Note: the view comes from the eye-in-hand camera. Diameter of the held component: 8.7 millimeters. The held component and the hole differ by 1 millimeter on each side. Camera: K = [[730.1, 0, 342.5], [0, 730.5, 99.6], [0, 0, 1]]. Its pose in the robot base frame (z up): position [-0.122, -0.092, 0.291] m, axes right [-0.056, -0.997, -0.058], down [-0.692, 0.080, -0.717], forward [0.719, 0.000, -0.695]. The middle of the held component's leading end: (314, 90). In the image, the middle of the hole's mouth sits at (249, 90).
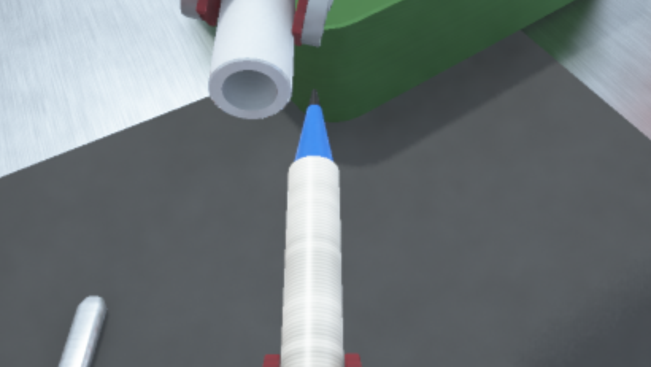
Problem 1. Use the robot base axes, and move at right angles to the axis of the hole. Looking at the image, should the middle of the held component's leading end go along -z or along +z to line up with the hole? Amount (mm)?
1 mm +z
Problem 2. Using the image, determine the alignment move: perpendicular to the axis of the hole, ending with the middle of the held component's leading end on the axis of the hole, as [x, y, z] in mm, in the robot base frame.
[0.4, 12.4, 0.9]
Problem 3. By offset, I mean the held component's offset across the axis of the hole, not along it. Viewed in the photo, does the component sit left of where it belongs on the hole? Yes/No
No
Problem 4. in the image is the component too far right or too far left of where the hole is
too far right
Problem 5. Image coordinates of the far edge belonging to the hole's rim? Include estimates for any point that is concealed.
(249, 110)
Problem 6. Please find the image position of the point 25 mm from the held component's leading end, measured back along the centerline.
(313, 192)
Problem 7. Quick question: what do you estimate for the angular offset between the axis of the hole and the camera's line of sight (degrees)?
43
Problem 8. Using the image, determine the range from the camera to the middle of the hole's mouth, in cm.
14.1 cm
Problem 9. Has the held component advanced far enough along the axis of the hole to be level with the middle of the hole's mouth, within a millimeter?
yes
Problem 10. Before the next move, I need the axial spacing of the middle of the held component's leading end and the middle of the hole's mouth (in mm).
0
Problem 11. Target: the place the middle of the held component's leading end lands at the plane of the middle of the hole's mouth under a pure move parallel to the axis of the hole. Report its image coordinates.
(314, 90)
